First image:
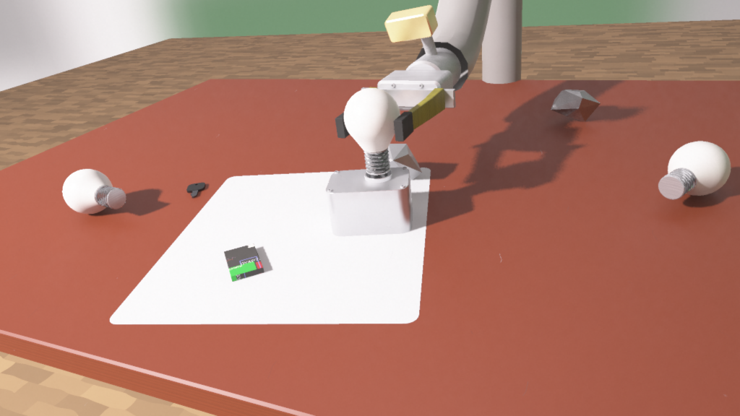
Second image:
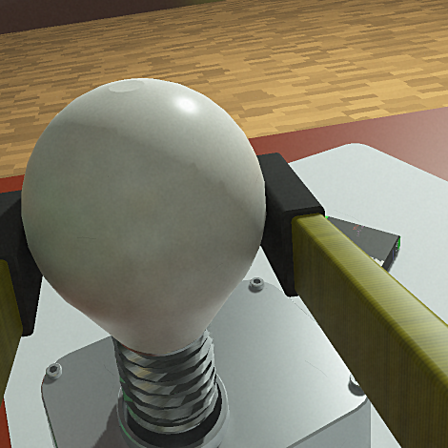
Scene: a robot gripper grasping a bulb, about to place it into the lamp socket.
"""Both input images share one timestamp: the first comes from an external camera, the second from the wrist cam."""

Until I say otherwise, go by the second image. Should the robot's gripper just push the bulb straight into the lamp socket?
Yes. It's lined up and straight, so slide it straight in.
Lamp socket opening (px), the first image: (378, 173)
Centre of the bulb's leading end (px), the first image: (378, 170)
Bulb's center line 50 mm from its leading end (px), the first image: (373, 125)
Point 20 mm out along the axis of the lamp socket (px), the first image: (376, 155)
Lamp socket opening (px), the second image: (171, 398)
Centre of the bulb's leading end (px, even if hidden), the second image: (170, 391)
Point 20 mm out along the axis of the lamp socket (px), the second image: (162, 339)
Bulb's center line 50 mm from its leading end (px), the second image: (147, 230)
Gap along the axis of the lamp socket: 2.8 mm
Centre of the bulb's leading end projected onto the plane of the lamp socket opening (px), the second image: (171, 399)
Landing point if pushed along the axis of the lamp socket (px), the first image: (378, 173)
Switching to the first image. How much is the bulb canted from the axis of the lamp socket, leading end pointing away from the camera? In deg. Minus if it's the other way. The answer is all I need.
0
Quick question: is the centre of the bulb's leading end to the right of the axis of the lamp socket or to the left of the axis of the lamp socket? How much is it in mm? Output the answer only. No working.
Right, 0.1 mm
